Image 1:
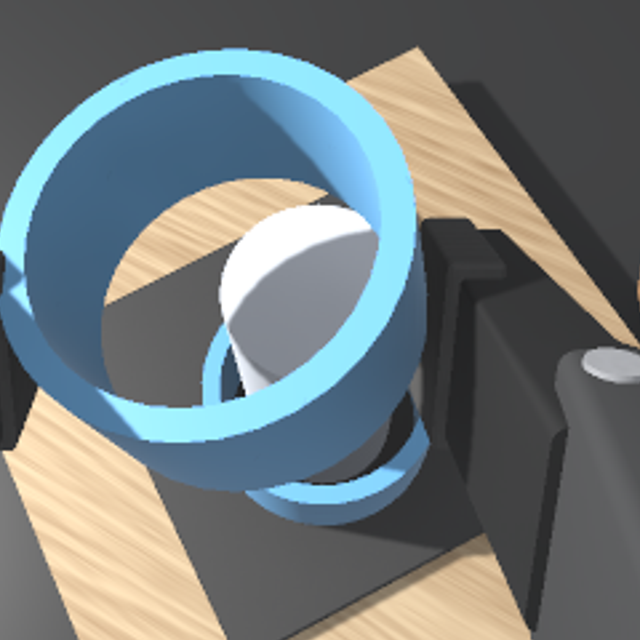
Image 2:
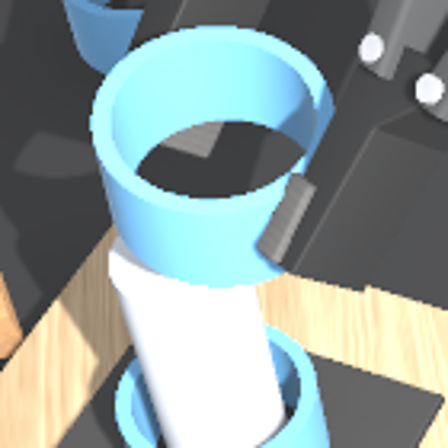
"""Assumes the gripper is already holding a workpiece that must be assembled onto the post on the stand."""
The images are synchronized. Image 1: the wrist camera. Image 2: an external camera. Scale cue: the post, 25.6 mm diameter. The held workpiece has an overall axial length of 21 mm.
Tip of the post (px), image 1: (316, 290)
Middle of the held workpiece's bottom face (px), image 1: (244, 312)
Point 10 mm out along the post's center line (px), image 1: (314, 258)
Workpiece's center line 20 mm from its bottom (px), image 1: (198, 234)
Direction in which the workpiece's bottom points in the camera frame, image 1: [0.24, 0.39, 0.89]
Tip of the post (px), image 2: (176, 255)
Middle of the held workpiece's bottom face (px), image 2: (226, 195)
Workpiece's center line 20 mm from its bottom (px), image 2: (214, 122)
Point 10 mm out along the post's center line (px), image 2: (165, 217)
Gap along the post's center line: 15.8 mm
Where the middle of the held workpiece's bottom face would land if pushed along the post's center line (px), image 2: (241, 255)
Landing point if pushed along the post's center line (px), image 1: (255, 357)

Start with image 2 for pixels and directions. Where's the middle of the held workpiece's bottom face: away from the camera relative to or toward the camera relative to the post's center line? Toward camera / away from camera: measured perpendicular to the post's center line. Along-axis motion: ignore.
Toward

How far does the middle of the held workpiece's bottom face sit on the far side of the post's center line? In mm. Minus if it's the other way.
-3.9

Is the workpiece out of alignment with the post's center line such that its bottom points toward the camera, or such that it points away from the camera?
Away

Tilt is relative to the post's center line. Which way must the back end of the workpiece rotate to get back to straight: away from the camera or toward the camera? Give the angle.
Away from the camera, 7.6°

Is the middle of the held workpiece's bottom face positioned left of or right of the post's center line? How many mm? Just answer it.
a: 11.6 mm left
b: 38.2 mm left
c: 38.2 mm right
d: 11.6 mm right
d

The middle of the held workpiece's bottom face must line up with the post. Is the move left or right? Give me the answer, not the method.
Left

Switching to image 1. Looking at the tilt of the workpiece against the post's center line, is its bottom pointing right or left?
Right

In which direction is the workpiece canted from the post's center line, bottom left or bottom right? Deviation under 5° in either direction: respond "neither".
Right
